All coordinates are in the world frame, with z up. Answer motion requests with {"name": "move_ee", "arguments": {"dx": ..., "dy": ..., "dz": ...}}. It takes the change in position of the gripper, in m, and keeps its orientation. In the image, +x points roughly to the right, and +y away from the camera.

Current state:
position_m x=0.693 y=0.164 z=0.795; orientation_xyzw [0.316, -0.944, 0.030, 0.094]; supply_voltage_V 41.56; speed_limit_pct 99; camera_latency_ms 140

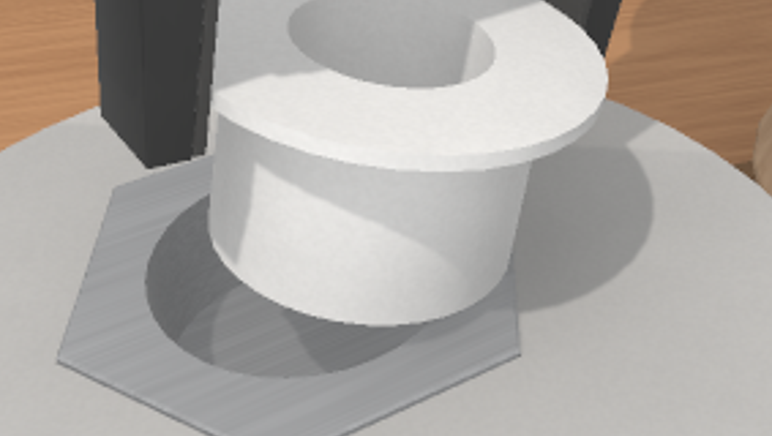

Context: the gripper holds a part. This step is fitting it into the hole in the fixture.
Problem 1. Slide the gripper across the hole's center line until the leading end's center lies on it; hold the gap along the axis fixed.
{"name": "move_ee", "arguments": {"dx": -0.008, "dy": -0.002, "dz": 0.000}}
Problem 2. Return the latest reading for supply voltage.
41.56 V
